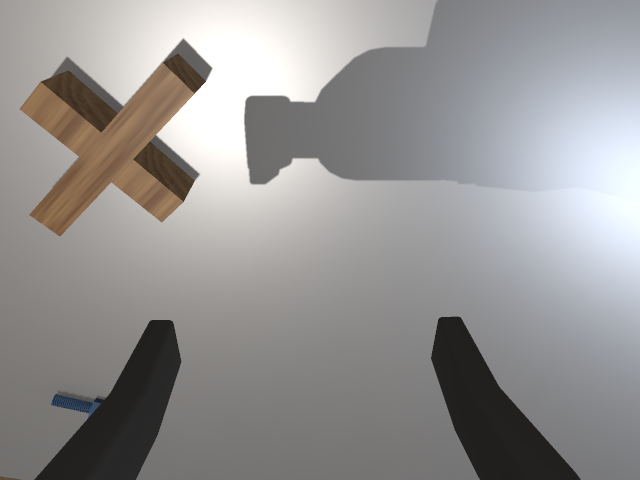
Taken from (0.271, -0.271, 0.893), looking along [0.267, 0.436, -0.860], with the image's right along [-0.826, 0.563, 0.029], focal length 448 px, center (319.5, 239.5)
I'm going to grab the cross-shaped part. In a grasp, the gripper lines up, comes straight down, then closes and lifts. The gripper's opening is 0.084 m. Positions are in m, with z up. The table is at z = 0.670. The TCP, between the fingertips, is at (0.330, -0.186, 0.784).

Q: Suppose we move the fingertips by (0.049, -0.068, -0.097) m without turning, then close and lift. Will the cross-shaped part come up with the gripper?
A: Yes.

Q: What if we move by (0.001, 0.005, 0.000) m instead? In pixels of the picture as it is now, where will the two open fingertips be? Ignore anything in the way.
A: (185, 354) and (437, 350)

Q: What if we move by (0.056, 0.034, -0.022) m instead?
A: (149, 409) and (342, 406)

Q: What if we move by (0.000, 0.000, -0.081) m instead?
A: (218, 223) and (393, 222)
